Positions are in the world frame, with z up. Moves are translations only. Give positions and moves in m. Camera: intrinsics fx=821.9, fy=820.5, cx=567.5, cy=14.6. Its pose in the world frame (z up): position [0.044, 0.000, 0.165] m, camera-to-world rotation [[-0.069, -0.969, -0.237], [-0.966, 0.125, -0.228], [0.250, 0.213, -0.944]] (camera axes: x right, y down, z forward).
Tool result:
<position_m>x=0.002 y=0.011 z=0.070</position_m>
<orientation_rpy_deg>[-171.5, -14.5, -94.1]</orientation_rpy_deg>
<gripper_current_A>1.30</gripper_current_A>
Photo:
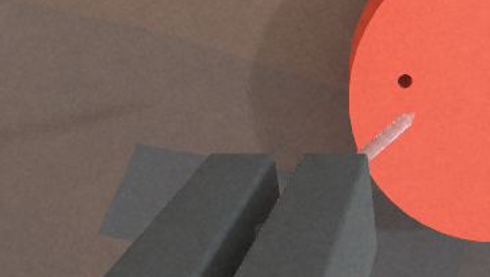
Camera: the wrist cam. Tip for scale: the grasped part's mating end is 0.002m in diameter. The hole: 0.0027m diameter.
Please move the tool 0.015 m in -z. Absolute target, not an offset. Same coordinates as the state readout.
x=0.002 y=0.011 z=0.055
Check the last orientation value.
[-171.5, -14.5, -94.1]
